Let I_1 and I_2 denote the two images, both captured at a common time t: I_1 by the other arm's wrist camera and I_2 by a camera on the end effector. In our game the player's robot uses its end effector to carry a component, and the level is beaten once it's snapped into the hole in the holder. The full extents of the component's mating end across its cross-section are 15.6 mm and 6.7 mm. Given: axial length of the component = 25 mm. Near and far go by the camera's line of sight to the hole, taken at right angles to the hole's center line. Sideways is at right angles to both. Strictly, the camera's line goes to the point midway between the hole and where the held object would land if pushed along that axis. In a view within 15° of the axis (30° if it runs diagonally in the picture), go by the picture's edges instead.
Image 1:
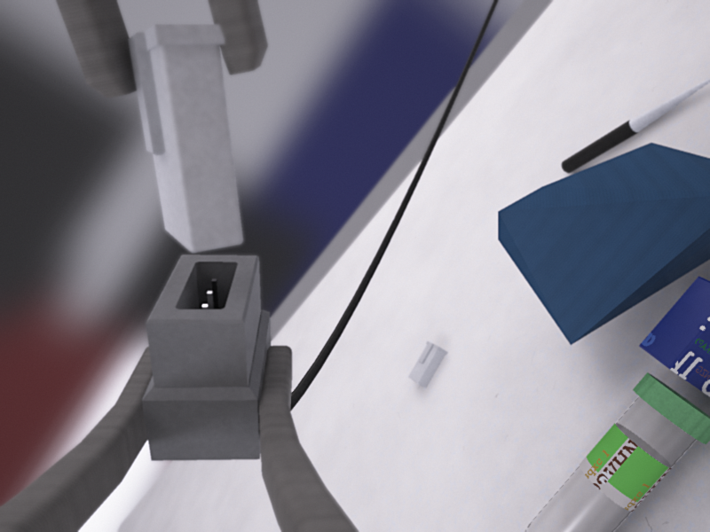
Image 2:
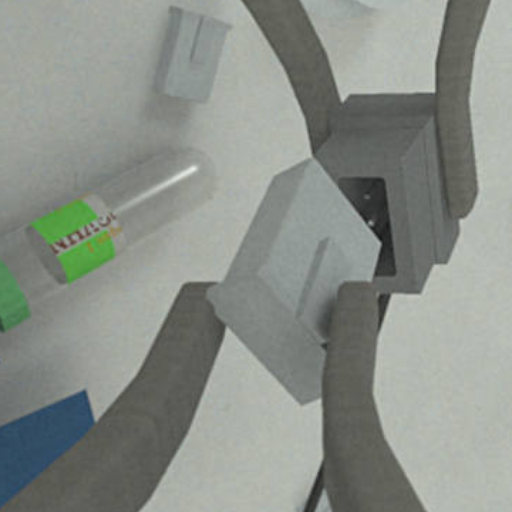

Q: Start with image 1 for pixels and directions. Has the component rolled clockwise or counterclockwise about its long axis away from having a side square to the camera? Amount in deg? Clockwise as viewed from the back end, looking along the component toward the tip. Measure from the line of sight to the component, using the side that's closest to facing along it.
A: 13 degrees counterclockwise

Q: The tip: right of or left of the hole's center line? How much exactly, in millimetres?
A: 0.5 mm left

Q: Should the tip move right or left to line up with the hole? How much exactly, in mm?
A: 0.5 mm right

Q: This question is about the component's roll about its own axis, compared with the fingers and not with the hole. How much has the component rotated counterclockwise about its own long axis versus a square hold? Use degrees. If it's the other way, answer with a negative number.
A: 33

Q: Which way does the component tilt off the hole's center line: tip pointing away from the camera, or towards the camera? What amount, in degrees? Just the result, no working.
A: 10 degrees towards

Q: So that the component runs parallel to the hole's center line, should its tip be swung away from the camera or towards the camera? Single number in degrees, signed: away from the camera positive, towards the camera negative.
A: 10

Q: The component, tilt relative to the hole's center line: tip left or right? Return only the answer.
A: right

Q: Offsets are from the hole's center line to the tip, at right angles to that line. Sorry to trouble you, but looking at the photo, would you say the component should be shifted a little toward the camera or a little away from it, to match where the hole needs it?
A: away

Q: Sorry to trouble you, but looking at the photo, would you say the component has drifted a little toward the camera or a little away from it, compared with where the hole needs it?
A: toward

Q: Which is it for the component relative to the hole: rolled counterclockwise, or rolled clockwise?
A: counterclockwise
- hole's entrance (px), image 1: (209, 283)
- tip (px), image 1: (201, 236)
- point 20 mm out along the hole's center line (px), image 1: (198, 154)
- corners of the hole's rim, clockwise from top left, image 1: (195, 261), (238, 261), (224, 309), (174, 309)
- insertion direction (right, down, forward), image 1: [-0.04, 0.90, 0.43]
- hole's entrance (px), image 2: (367, 227)
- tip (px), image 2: (328, 211)
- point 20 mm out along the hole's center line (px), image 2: (323, 300)
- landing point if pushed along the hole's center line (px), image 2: (353, 177)
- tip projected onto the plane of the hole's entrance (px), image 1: (207, 309)
